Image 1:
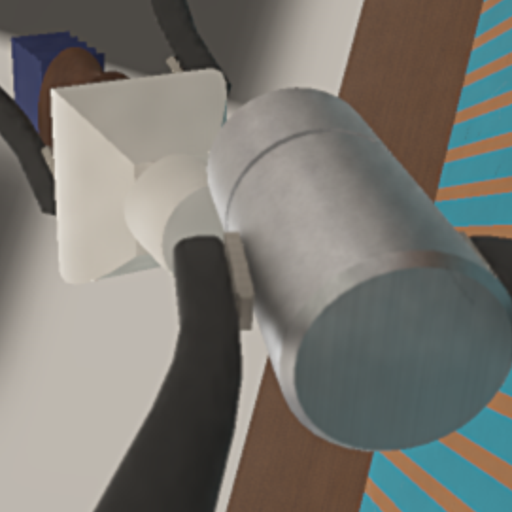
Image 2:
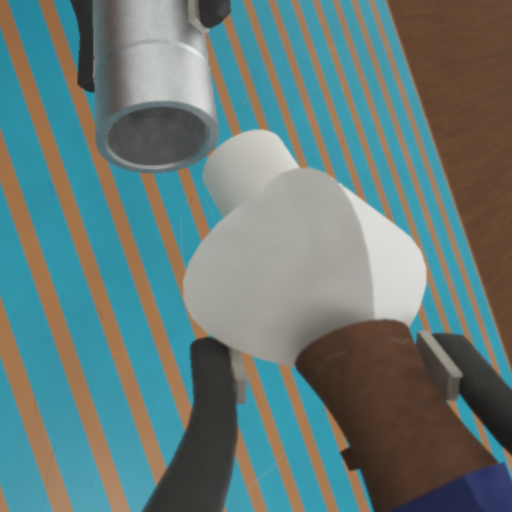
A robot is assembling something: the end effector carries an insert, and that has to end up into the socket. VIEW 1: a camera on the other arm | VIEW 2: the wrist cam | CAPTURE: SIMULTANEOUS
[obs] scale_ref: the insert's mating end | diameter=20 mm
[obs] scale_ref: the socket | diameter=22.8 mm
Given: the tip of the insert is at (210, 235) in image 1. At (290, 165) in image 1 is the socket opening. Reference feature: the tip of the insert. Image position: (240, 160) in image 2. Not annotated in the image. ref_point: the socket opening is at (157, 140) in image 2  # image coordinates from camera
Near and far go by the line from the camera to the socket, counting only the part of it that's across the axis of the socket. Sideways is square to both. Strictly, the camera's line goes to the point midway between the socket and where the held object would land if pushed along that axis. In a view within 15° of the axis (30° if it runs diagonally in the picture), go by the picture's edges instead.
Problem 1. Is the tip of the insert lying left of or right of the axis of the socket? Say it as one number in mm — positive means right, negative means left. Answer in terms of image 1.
-17.3
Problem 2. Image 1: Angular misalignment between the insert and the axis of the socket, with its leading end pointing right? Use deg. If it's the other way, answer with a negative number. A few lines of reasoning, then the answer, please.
Leading end at (210, 235)
50 mm back along its center line: (110, 147)
If it were straight, that would be at (173, 121)
The difference has a component of 67.0 px left
At about 4.33 px/mm, that's 67.0 / 4.33 = 15.5 mm
Its rear end leans asin(15.5 / 50) = 18° that way, so its leading end points right
Answer: 18
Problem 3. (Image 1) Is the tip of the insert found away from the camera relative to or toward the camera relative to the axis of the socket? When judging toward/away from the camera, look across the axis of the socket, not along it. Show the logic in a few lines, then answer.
Image 1: leading end at (210, 235), socket at (290, 165)
Image 2: leading end at (240, 160), socket at (157, 140)
Let g be the gap along the axis, d the offset away from image 1's camera, and s the offset to the right in image 1
s ≈ -17.3 mm
In image 1 it looks -4.1 mm out along the axis: 0.51 g - 0.85 d - 0.1 s = -4.1
In image 2 it looks 6.1 mm out along the axis: 0.81 g + 0.57 d + 0.13 s = 6.1
Solving: g = 3.9 mm, d = 9.2 mm
Answer: Away
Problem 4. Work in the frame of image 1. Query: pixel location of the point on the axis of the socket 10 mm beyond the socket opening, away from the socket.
(275, 139)
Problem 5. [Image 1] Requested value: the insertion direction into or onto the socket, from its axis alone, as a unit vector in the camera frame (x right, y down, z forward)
[0.08, 0.35, -0.93]
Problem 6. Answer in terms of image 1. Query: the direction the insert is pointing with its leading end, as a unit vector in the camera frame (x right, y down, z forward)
[0.37, 0.23, -0.90]
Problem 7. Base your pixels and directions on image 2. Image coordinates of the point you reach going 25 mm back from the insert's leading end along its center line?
(292, 245)
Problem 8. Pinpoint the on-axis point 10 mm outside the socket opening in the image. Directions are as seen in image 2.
(160, 177)
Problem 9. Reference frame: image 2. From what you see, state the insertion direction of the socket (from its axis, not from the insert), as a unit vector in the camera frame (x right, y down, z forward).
[-0.07, -0.87, 0.48]
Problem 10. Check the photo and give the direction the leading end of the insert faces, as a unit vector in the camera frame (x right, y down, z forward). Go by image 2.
[-0.36, -0.76, 0.54]
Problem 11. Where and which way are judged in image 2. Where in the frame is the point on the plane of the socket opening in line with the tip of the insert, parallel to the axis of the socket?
(238, 146)
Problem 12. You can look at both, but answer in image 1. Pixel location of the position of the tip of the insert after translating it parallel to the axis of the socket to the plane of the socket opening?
(214, 247)
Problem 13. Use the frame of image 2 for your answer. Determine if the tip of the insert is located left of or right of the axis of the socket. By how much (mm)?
18.4 mm right
